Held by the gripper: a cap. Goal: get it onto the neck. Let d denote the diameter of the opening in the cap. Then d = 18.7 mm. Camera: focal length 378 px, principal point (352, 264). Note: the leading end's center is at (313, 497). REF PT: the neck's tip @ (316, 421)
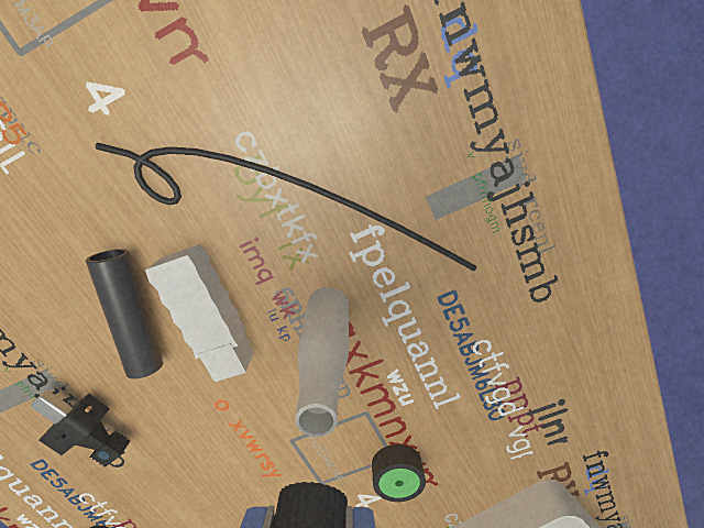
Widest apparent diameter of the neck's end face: 42 px
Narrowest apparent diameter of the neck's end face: 33 px
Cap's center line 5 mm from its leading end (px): (311, 513)
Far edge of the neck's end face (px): (314, 437)
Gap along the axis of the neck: 22.9 mm
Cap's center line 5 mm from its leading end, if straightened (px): (312, 511)
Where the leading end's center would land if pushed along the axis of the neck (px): (318, 444)
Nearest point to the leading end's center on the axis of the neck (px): (311, 472)
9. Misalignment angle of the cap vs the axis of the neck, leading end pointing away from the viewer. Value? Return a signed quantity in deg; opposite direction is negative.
-15
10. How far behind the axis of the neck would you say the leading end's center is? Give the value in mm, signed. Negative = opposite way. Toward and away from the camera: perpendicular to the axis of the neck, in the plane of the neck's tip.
12.2
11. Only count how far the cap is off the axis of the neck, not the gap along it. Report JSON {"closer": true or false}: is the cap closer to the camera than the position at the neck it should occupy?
{"closer": false}
